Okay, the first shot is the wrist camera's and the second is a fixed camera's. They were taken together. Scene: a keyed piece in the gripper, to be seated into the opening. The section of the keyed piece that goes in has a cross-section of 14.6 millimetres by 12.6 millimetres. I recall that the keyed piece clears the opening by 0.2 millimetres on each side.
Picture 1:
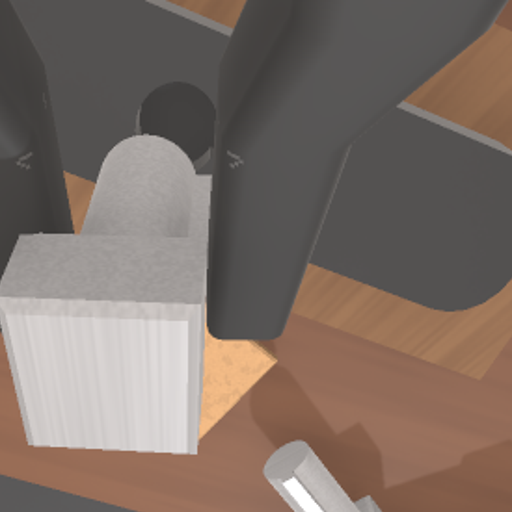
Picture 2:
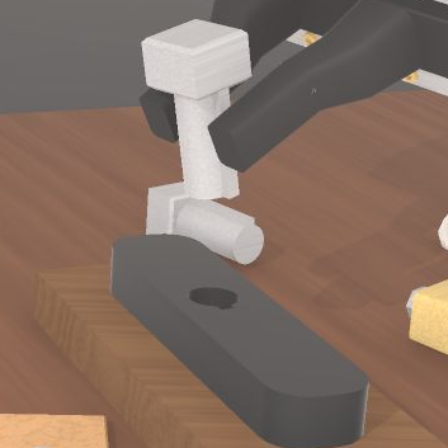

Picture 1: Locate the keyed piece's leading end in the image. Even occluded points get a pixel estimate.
(148, 187)
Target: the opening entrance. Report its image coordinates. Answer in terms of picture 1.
(177, 130)
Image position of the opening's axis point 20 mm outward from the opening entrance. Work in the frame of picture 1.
(170, 162)
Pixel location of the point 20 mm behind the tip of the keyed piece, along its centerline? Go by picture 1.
(129, 274)
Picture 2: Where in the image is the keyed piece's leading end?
(210, 188)
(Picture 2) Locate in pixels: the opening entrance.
(213, 296)
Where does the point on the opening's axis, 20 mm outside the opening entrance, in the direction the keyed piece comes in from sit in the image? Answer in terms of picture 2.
(218, 220)
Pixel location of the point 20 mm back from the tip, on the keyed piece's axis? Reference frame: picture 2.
(202, 111)
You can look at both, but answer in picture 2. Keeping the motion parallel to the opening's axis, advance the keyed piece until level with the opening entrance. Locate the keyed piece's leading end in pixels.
(203, 294)
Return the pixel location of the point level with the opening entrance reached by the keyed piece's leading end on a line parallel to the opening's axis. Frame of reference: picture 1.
(161, 138)
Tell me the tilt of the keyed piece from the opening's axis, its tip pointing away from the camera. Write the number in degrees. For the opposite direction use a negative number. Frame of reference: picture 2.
6
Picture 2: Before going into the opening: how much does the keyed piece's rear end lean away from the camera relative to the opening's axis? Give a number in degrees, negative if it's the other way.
-6
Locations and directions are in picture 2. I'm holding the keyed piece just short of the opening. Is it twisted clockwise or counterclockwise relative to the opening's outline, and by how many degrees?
Counterclockwise, 19 degrees.
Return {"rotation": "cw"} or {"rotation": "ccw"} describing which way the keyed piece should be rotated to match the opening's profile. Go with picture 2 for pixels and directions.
{"rotation": "cw"}
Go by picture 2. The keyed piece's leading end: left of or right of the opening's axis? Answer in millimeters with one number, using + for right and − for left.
-2.5
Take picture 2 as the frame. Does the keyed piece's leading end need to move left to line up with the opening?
No
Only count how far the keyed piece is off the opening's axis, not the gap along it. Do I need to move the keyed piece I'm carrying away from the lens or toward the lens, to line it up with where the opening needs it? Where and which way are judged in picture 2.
I need to move it toward the lens.
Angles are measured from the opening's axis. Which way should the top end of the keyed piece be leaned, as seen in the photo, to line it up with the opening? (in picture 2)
Right
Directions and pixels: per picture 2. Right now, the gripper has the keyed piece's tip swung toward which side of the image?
Right
